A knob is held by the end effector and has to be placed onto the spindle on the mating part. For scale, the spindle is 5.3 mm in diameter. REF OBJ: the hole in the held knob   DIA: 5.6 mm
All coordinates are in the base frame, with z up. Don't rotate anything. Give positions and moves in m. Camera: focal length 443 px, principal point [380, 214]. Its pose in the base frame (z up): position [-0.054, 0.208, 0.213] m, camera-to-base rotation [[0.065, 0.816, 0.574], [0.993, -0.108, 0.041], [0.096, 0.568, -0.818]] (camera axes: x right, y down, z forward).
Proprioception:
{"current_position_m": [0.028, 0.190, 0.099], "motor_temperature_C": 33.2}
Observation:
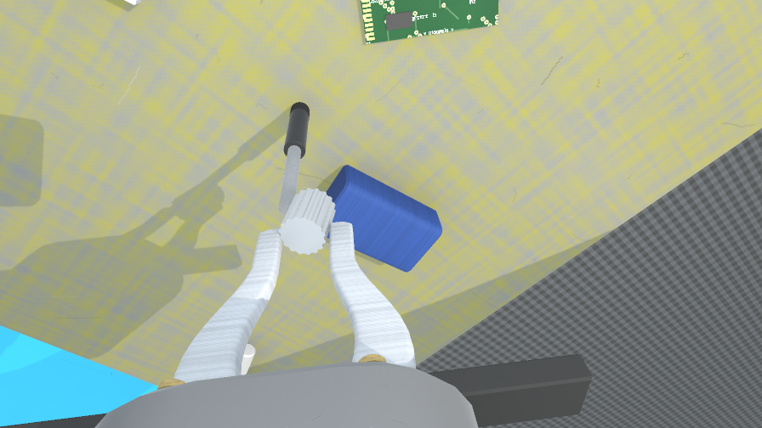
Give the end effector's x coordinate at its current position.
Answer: 0.028
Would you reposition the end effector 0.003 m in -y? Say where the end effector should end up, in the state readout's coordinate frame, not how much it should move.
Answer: [0.028, 0.187, 0.099]
